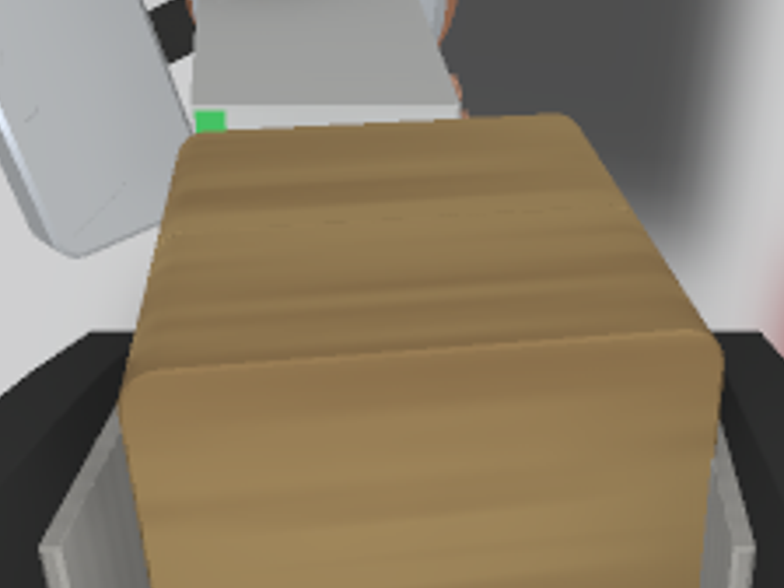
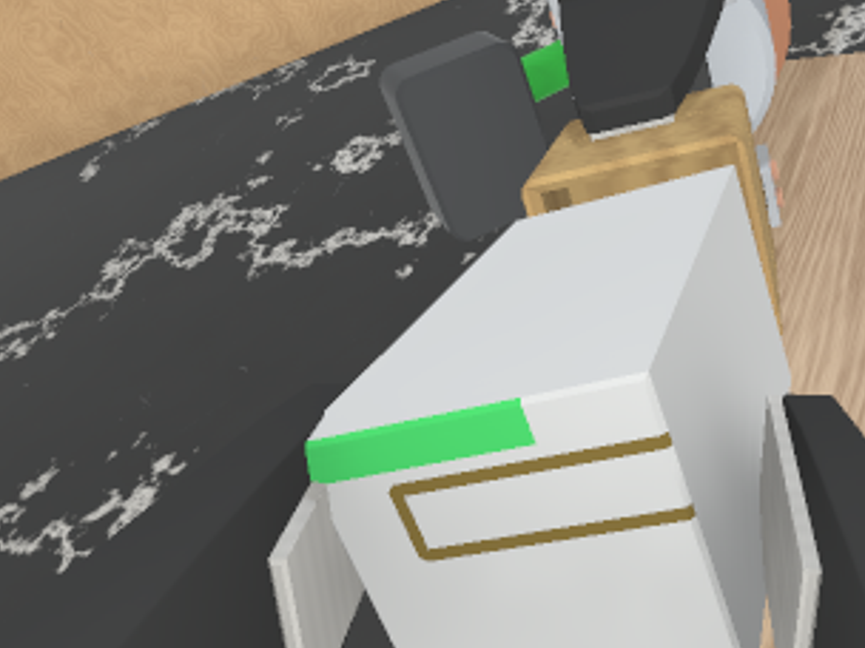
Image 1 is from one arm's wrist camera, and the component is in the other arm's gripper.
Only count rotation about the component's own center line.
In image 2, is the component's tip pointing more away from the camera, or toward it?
Away
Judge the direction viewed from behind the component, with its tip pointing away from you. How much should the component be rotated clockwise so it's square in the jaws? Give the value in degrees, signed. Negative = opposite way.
18
